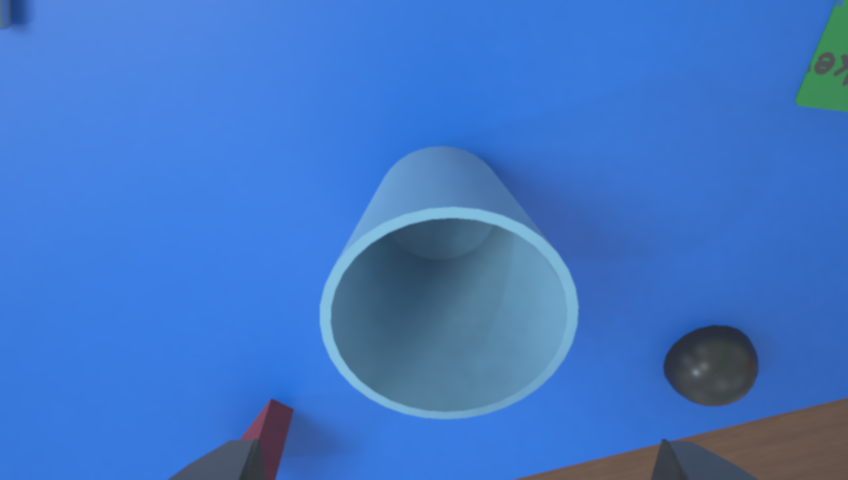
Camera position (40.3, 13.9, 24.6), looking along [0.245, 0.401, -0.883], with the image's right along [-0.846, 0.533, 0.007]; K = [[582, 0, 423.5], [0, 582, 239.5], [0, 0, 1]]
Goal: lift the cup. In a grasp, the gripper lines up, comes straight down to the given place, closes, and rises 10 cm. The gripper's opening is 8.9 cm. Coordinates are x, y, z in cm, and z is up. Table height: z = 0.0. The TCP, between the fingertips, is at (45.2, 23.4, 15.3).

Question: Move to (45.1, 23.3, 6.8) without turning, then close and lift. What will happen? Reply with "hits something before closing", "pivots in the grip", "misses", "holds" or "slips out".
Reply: holds

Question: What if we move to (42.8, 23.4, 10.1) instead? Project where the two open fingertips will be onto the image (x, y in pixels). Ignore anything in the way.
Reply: (368, 286) and (668, 288)
